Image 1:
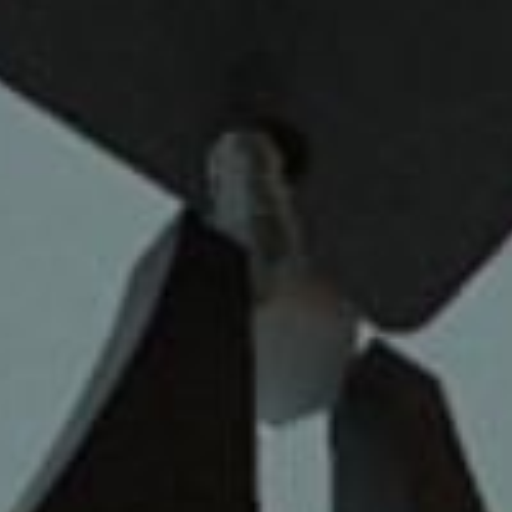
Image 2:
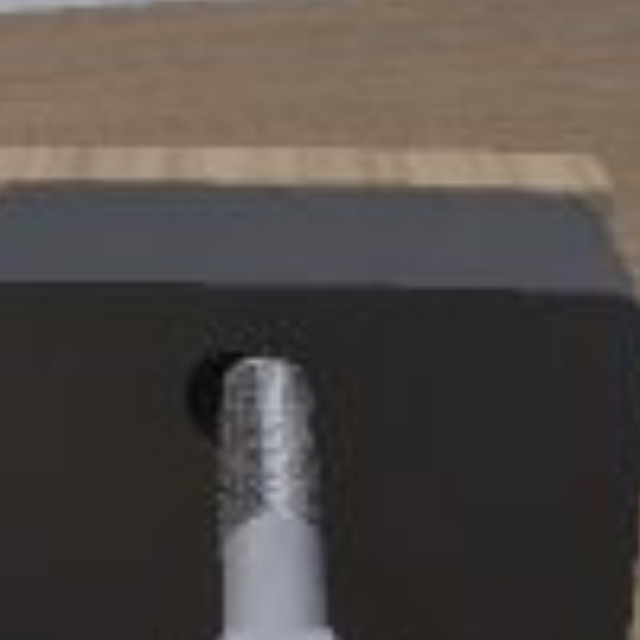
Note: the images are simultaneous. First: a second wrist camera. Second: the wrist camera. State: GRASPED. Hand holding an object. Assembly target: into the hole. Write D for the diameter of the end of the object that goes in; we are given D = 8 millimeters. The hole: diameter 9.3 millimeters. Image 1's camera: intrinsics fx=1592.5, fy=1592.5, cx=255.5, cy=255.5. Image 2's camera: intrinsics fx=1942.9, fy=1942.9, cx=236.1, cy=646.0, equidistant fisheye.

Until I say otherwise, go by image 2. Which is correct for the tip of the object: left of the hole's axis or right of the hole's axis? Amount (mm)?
right, 2.8 mm

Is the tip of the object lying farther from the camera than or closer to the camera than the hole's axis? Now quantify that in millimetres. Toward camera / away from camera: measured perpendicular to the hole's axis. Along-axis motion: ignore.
closer, 1.6 mm

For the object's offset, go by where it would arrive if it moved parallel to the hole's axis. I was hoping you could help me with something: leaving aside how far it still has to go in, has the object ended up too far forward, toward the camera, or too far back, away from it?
forward

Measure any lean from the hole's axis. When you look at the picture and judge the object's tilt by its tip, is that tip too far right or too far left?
The tip is too far left.

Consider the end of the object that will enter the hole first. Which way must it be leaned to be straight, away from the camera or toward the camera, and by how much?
Away from the camera, 6°

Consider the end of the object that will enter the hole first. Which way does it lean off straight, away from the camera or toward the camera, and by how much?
Toward the camera, 6°
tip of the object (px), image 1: (243, 159)
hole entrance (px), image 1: (270, 155)
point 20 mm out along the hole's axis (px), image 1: (278, 238)
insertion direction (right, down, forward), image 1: [-0.03, -0.49, 0.87]
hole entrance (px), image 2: (234, 397)
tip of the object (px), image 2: (265, 393)
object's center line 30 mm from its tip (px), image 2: (272, 569)
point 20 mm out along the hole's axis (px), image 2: (223, 482)
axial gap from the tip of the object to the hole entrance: 2.4 mm
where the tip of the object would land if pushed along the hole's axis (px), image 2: (266, 384)
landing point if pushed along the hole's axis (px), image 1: (243, 150)

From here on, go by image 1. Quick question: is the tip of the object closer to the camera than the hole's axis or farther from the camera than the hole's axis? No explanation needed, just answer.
closer

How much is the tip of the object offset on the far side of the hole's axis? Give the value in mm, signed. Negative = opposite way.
-0.9
